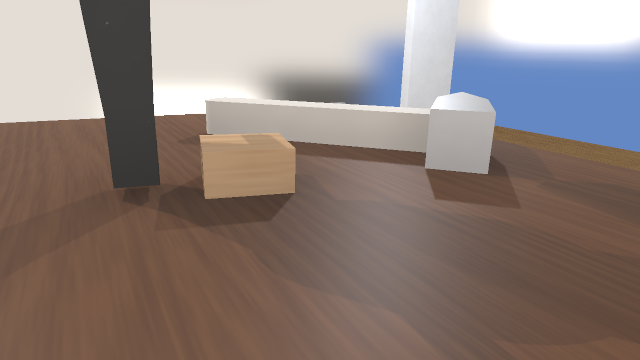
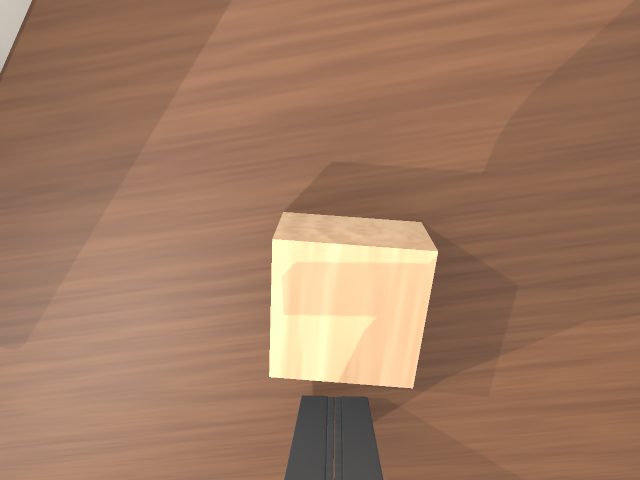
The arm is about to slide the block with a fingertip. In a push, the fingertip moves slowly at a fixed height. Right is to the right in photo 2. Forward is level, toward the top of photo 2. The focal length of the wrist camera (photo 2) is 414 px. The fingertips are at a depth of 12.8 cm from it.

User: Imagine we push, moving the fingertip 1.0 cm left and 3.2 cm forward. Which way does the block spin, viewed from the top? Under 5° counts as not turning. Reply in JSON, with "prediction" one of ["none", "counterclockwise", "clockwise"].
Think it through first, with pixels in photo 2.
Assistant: The push goes from (334, 418) to (299, 328).
In photo 2, it goes mostly up.
The center of mass is at (346, 298). Projected to the push's height, it's at (346, 288).
The push's line passes left of the center of mass.
Pushing up, left of the center of mass, turns it clockwise.
Answer: {"prediction": "clockwise"}
